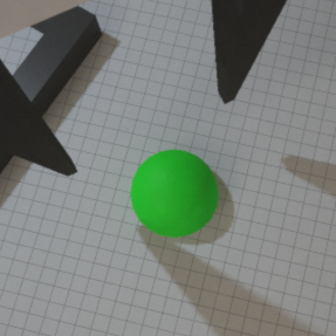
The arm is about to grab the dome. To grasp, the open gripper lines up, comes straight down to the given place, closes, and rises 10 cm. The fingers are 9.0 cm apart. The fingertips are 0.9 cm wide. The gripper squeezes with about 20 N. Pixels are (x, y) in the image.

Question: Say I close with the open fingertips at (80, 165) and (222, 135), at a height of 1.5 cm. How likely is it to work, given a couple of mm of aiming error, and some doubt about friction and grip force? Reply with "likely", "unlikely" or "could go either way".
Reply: unlikely
